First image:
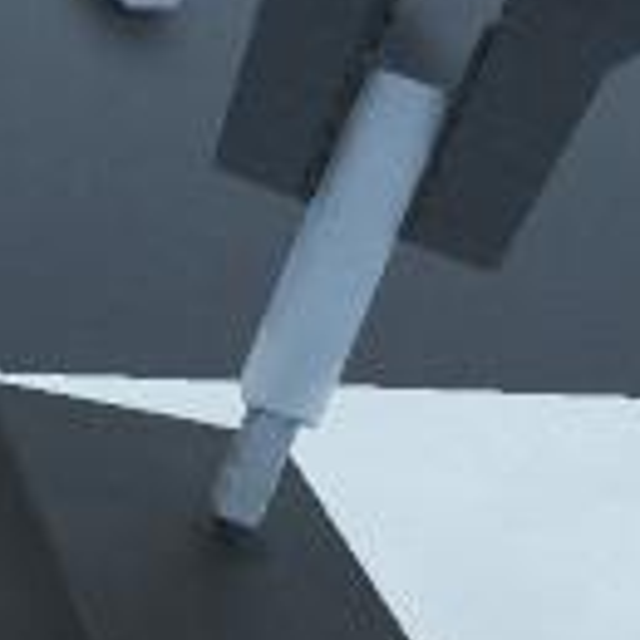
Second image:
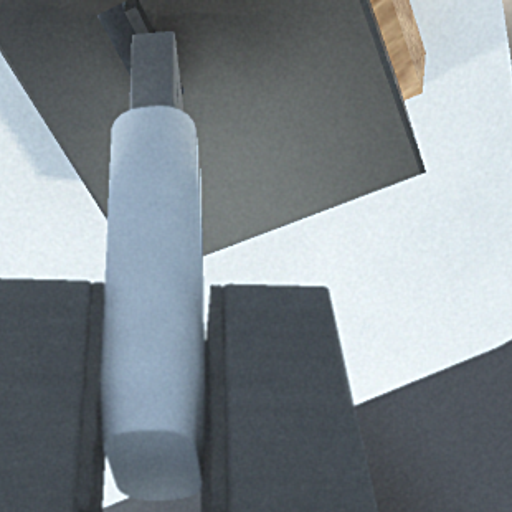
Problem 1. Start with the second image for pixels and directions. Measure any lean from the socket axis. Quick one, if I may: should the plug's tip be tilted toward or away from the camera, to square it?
Away

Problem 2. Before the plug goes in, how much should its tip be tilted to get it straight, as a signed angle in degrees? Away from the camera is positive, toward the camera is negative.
+14°

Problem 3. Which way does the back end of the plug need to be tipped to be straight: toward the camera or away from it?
The back end needs to be tipped toward the camera.

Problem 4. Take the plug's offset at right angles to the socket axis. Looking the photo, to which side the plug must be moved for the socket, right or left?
Left

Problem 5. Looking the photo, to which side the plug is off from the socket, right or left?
Right

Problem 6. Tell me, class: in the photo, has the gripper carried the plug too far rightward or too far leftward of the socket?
It has carried it too far rightward.

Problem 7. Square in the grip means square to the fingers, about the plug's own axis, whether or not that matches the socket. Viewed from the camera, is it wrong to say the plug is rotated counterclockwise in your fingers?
No

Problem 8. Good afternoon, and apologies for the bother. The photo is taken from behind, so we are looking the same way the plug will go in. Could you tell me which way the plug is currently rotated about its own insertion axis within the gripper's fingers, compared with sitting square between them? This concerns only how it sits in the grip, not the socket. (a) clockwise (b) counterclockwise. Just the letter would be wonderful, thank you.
b

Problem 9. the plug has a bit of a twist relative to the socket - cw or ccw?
cw

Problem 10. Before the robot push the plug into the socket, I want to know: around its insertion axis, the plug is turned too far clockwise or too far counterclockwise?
Too far clockwise

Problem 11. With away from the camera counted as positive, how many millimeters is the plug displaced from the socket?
1.6 mm

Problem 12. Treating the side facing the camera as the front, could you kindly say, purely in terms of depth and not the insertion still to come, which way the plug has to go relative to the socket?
Toward the front
